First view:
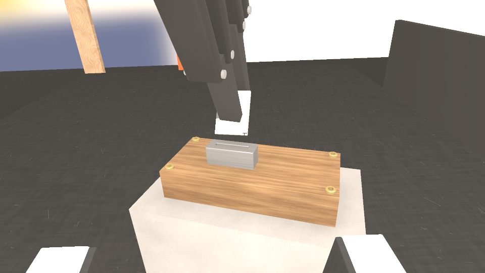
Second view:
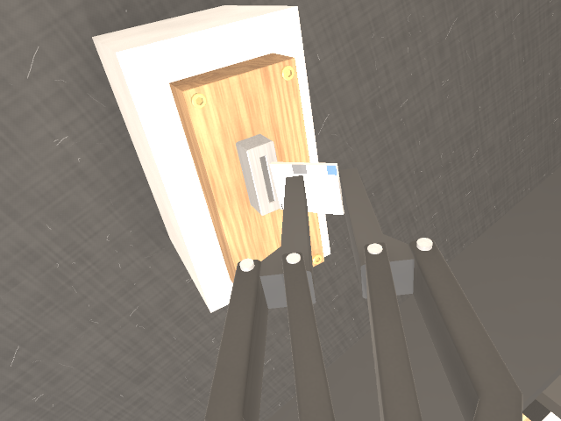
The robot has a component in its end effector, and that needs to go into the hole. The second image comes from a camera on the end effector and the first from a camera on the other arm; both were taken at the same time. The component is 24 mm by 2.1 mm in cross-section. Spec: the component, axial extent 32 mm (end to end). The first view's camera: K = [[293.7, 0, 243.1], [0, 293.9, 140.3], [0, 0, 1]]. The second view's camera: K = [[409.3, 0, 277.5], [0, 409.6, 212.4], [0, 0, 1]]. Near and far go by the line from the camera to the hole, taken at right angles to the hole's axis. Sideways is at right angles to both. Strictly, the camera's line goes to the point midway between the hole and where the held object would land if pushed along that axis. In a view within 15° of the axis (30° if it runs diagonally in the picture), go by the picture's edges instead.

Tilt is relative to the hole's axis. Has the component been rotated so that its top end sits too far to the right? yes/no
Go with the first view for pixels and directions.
yes
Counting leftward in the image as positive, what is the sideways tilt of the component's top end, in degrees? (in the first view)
-8°
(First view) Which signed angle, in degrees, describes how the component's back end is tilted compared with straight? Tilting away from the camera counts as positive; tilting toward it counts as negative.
+33°
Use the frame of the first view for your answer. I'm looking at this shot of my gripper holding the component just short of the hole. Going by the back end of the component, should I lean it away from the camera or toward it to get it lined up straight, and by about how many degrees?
Toward the camera, 33°
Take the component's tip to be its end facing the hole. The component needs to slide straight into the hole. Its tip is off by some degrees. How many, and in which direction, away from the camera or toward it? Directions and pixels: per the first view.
33 degrees, toward the camera.
